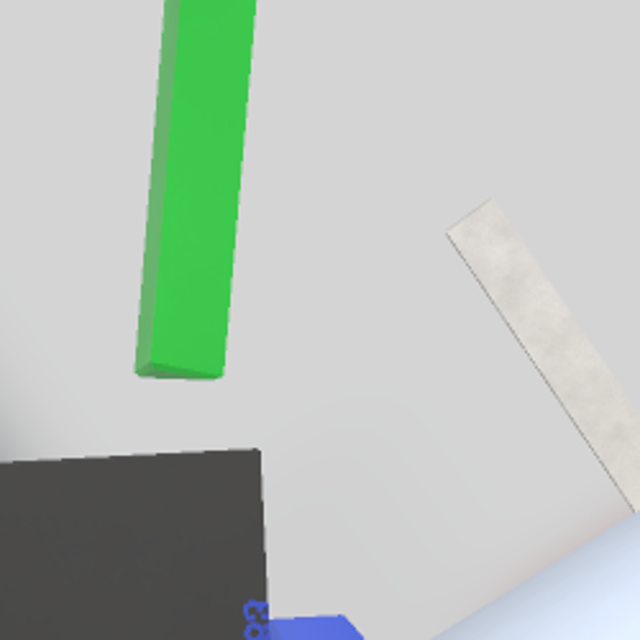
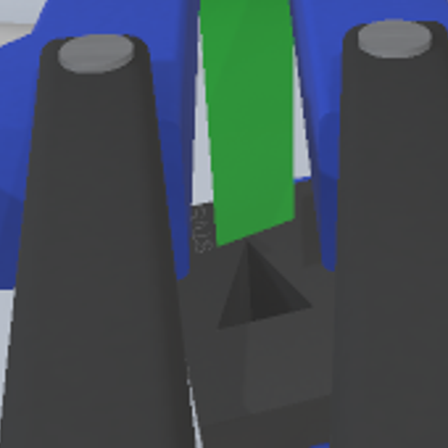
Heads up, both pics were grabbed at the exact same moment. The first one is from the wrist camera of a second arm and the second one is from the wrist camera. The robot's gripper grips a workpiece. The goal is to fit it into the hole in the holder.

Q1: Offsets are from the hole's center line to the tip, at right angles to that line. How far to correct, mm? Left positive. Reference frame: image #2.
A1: -1.0 mm

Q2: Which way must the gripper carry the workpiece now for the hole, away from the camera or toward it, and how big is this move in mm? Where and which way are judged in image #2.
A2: Toward the camera, 5.8 mm.

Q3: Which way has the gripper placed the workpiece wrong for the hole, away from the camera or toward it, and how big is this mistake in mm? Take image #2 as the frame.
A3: Away from the camera, 5.8 mm.

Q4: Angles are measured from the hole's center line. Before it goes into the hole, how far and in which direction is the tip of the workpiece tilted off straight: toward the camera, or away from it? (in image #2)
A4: 8° toward the camera

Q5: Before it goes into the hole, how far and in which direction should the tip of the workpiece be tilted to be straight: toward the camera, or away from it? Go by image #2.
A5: 8° away from the camera

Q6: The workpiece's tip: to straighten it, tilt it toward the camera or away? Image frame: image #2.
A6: Away, by 8°.

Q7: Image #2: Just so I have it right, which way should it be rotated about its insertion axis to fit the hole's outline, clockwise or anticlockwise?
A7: Clockwise

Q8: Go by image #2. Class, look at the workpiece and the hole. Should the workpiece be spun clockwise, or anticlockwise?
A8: clockwise

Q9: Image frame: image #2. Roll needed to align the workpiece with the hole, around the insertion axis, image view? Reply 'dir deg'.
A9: cw 9
